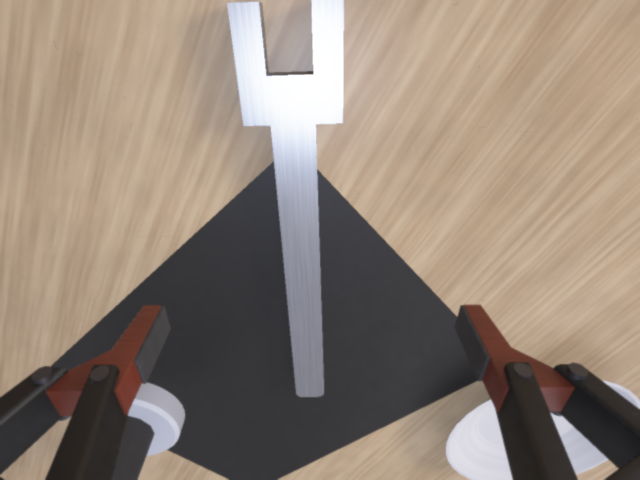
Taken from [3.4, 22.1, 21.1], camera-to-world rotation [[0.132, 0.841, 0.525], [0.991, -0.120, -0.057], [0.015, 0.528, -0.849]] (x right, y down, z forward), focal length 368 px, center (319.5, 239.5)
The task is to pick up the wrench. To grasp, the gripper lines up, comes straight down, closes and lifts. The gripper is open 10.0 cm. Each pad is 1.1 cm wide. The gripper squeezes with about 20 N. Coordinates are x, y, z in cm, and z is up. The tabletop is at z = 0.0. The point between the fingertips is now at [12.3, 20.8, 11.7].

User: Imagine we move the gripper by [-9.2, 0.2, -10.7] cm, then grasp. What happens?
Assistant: It swings in the fingers, since they grip too far from its center of mass.

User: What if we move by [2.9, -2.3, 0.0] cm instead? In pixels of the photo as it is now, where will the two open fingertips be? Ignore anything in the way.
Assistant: [136, 377] and [393, 375]

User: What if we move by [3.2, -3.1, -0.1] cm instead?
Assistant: [119, 383] and [372, 381]

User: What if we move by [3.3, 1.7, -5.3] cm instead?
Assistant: [258, 287] and [452, 286]
